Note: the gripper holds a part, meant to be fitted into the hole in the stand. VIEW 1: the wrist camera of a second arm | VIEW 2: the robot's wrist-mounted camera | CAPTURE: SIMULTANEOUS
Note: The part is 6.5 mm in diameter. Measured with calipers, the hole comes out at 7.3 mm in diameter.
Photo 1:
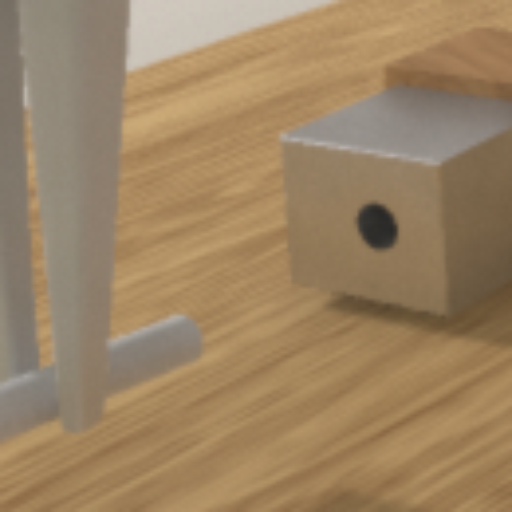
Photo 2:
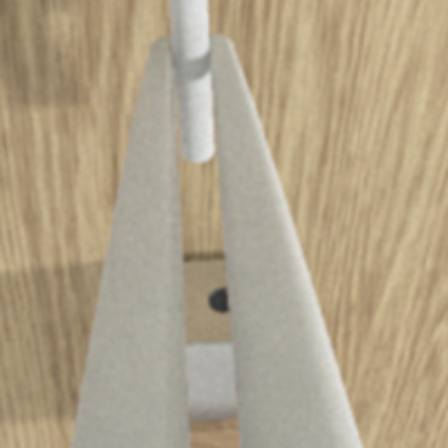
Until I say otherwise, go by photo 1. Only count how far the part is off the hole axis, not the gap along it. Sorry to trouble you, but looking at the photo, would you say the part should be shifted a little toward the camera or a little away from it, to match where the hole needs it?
away

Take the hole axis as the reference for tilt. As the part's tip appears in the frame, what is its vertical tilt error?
Tip tilted down

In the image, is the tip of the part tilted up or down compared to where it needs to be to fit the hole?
down

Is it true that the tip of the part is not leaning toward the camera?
Yes

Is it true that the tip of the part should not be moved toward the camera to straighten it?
No

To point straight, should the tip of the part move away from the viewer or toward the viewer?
toward
